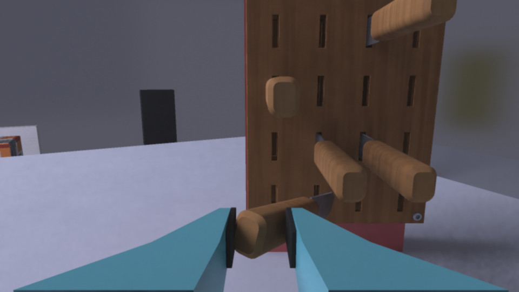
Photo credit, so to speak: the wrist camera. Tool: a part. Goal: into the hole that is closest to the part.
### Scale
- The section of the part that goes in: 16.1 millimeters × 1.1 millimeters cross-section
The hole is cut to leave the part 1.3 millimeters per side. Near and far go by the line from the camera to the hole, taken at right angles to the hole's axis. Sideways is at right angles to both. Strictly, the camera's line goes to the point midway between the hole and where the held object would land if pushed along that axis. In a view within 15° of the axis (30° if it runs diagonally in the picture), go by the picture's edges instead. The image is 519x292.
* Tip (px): [332, 203]
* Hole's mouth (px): [316, 198]
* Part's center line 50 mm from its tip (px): [303, 214]
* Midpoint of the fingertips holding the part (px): [261, 223]
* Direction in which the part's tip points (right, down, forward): [0.48, 0.06, 0.87]
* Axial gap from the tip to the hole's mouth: 11.6 mm
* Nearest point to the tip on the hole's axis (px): [319, 205]
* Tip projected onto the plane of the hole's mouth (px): [328, 197]

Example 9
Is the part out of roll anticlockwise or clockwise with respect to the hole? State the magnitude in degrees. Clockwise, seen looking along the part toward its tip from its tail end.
Clockwise, 11.8 degrees

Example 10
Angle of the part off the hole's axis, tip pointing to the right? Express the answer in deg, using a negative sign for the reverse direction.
18.2

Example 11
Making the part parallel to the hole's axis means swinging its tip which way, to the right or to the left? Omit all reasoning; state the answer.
Left

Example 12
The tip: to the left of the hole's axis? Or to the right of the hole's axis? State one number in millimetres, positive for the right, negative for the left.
7.4

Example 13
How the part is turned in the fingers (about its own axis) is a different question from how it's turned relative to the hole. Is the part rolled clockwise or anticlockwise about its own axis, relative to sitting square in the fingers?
Clockwise

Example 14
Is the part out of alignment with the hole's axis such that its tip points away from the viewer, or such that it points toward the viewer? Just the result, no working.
Away

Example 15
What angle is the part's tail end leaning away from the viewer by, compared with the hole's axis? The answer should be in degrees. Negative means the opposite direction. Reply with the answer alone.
-27.2
